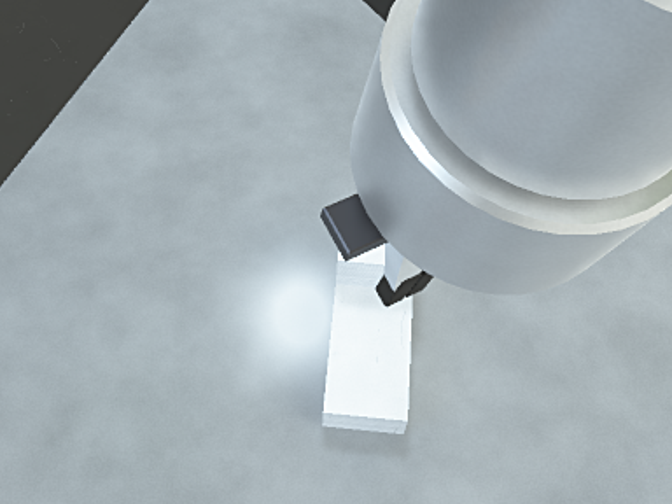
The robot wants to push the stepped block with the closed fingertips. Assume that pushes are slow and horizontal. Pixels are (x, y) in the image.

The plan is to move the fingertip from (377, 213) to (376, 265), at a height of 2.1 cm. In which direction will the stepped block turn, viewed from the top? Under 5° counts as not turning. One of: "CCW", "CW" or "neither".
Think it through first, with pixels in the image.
In the image, it goes mostly down.
The center of mass is at (372, 313). Projected to the push's height, it's at (373, 306).
The push's line passes through the center of mass.
Pushing down, through the center of mass, slides it with almost no turn.
Answer: neither
